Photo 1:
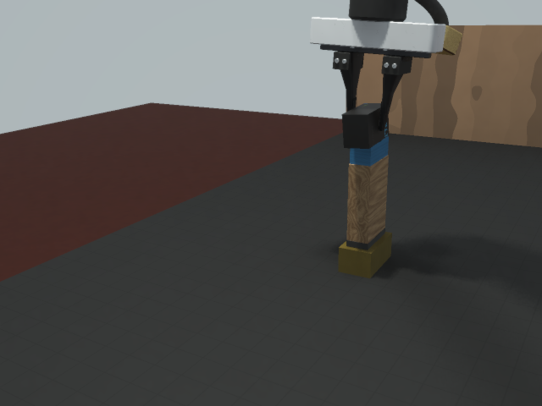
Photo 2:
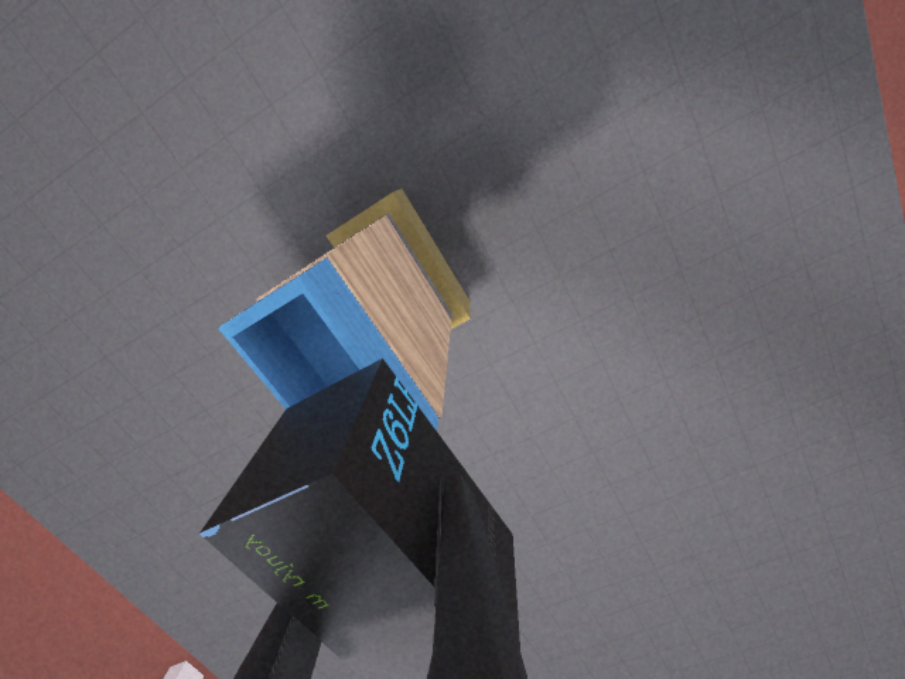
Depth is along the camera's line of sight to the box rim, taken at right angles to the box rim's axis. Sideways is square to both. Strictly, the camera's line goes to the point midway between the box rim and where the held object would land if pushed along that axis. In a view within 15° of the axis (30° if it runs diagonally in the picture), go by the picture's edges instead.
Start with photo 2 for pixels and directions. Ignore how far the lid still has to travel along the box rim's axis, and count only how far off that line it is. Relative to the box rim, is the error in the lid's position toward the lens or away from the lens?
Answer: Away from the lens

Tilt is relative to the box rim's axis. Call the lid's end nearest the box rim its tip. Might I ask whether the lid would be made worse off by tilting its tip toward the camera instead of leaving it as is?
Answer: Yes

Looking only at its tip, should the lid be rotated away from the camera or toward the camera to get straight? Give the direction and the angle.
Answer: Away from the camera, 5°

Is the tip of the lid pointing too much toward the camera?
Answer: Yes

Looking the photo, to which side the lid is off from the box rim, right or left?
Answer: Right

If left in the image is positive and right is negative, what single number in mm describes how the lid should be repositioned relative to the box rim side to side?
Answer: +23.2 mm

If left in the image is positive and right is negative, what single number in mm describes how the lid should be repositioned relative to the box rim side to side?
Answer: +23.2 mm
